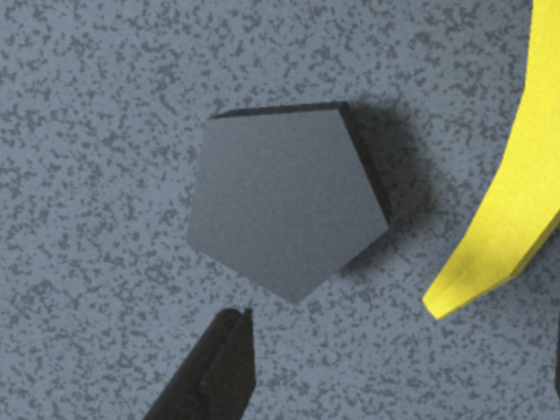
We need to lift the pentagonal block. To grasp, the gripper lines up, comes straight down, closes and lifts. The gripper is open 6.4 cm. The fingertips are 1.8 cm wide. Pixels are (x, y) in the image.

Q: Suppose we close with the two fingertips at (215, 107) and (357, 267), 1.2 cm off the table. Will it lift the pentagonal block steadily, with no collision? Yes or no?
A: Yes
